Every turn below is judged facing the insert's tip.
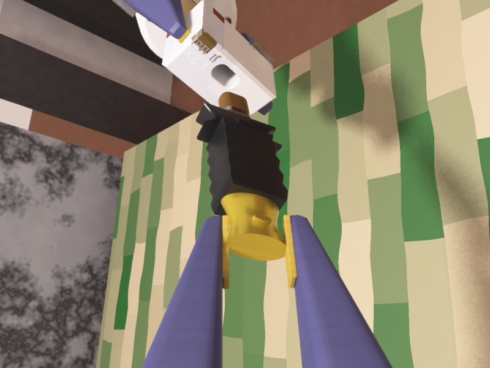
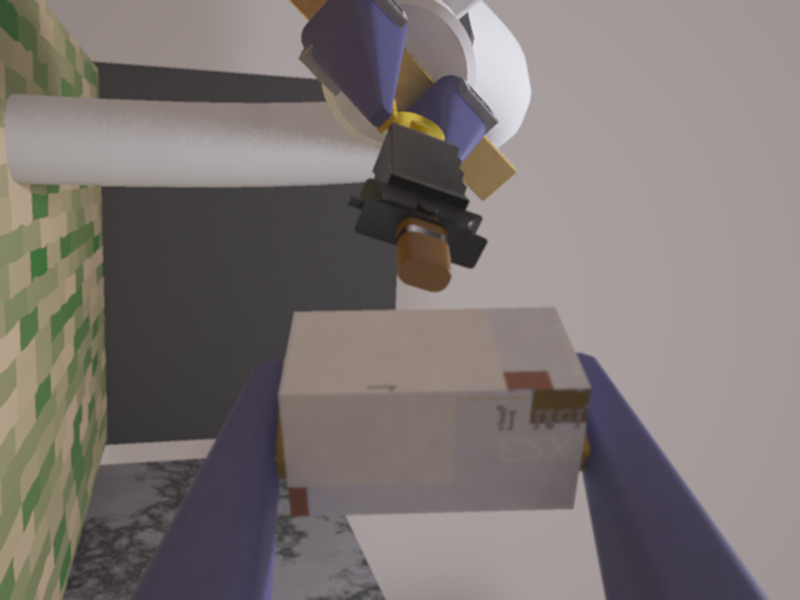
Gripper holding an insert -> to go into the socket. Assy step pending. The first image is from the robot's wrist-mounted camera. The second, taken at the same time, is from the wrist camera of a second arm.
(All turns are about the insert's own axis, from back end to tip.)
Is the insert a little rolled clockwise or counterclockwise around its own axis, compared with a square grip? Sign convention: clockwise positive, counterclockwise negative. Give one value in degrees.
-25

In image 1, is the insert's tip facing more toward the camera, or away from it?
away
